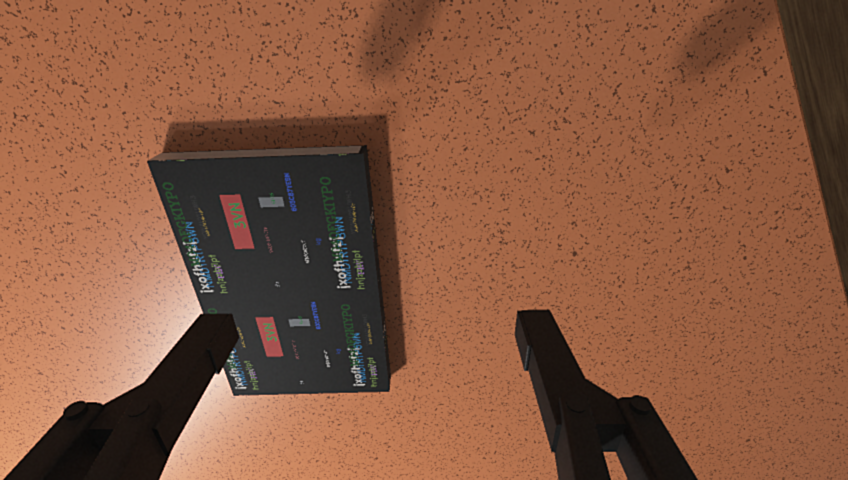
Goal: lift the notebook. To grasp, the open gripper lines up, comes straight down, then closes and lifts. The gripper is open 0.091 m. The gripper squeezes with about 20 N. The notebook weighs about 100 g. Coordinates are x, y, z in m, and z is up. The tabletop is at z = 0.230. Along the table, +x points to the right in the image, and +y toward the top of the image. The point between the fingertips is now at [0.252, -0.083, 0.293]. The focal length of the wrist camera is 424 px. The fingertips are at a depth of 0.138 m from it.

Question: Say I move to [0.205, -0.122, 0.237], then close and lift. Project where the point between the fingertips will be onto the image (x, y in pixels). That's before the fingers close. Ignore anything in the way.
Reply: [294, 310]

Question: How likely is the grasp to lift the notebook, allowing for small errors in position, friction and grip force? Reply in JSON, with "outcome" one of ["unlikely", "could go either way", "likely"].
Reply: {"outcome": "likely"}

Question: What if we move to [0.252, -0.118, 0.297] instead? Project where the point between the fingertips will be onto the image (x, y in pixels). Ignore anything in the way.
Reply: [380, 407]

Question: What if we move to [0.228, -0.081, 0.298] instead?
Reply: [295, 328]

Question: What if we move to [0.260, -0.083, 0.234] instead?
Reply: [405, 237]

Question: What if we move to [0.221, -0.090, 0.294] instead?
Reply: [281, 343]

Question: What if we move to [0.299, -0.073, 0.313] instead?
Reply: [535, 345]

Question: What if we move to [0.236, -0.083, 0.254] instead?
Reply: [343, 260]
